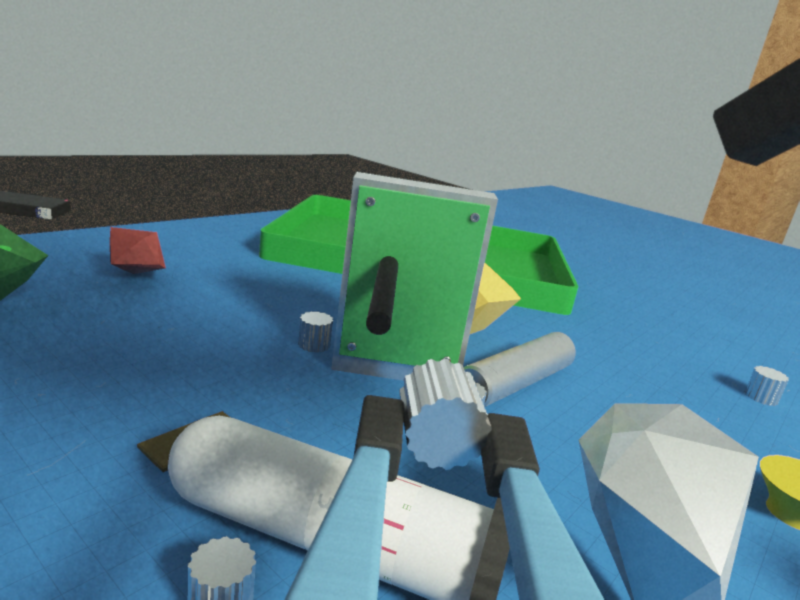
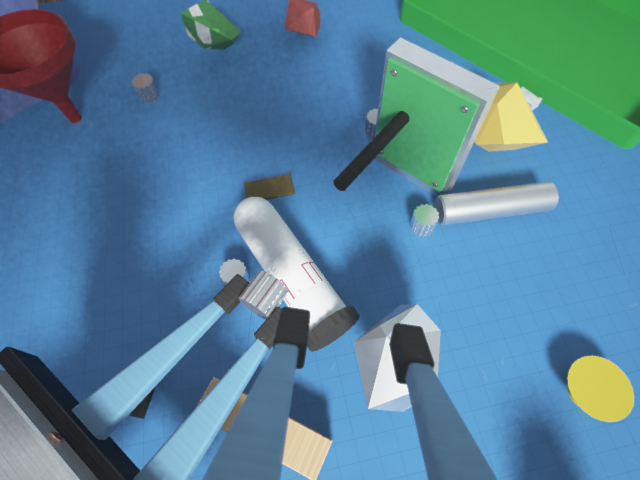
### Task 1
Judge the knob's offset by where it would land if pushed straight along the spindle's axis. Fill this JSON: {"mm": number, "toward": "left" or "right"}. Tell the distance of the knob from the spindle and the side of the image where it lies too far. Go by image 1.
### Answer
{"mm": 16.7, "toward": "right"}

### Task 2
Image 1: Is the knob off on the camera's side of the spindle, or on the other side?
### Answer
the camera's side

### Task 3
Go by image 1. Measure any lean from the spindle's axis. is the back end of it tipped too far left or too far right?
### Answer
right
